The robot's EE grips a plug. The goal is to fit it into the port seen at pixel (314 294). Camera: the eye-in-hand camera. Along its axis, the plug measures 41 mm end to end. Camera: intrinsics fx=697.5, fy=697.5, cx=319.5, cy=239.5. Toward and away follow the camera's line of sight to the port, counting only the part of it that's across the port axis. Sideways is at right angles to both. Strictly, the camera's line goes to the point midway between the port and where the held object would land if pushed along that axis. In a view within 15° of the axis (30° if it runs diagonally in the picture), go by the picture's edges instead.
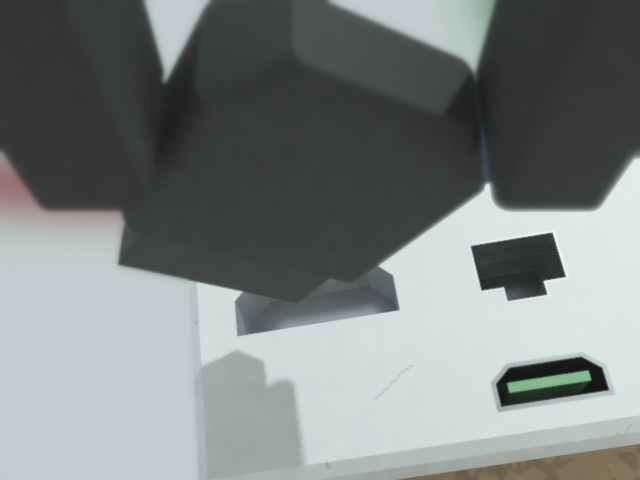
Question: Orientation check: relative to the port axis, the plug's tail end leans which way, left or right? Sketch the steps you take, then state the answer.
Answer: Tip at (214, 254)
30 mm back along its center line: (327, 130)
If it were straight, that would be at (128, 122)
The difference has a component of 174.8 px right
At about 10.72 px/mm, that's 174.8 / 10.72 = 16.3 mm
Its tail end leans asin(16.3 / 30) = 33° that way, so its tip points left
Answer: right

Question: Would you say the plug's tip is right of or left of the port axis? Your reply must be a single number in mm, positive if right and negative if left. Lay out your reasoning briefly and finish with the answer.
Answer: Tip at (214, 254), port at (314, 294)
Gap along the axis ≈ 17.6 mm
Pushed straight in, it lands at (243, 301)
Its miss has a component of 65.9 px left
Scale that way ≈ 6.64 px/mm
Offset = 65.9 / 6.64 = 9.9 mm
Answer: -9.9

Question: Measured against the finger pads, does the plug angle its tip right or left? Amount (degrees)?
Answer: 29 degrees left

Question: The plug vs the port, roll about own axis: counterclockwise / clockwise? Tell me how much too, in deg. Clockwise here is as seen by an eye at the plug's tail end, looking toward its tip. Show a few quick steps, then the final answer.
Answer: Across its tip, its midline runs from (121, 233) to (296, 274)
Matched to the port, that would run from (120, 245) to (296, 263)
So it's rolled about 8° clockwise
Answer: 8 degrees clockwise

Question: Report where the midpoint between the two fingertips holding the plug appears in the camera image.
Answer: (320, 134)

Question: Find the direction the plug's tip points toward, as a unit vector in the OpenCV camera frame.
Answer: [-0.48, 0.41, 0.77]

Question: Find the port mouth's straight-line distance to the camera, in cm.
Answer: 10.5 cm

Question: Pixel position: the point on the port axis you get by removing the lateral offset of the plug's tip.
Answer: (296, 246)
